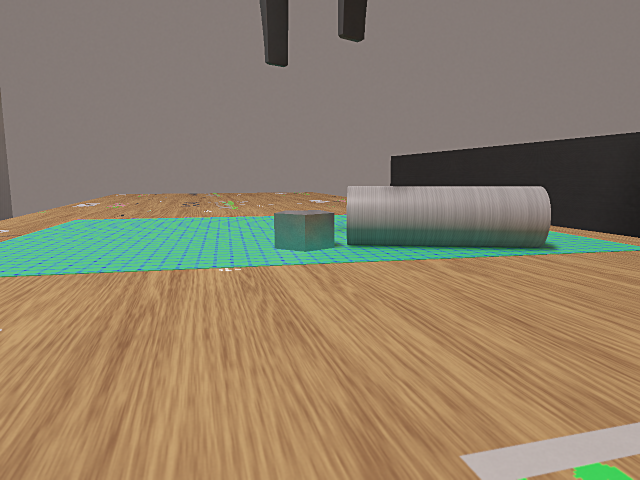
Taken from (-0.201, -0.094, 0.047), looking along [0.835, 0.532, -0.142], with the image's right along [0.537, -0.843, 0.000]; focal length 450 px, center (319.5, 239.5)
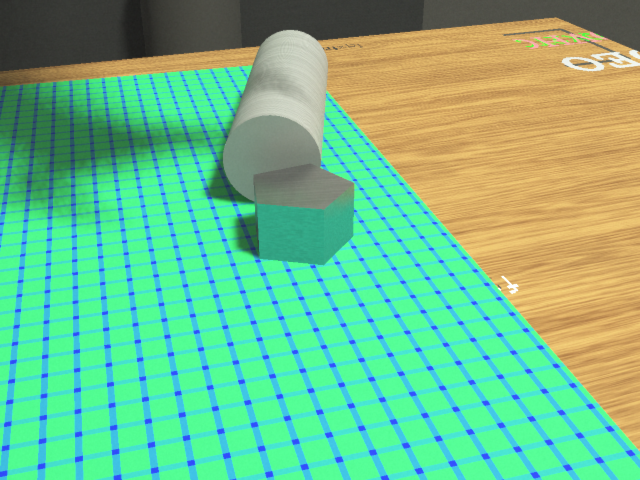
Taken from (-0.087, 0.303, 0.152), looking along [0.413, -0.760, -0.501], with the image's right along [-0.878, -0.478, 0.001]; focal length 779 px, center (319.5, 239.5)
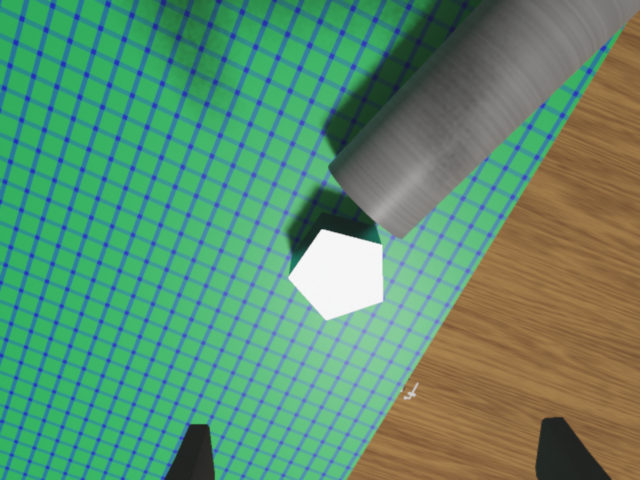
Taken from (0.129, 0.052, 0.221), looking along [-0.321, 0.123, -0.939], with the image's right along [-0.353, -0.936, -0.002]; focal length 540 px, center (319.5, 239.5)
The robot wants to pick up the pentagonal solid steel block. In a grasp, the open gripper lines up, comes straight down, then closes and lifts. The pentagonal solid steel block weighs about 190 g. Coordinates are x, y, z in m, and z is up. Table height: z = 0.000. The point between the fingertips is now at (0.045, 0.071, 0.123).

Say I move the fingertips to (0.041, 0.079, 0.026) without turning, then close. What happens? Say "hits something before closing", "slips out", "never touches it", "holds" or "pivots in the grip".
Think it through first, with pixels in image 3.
Open fingertips: (245, 291) and (428, 287)
Their height above the table: 0.026 m
Way in: clear.
Between the pads: nothing. They close 0.003 m short of it.
Answer: never touches it
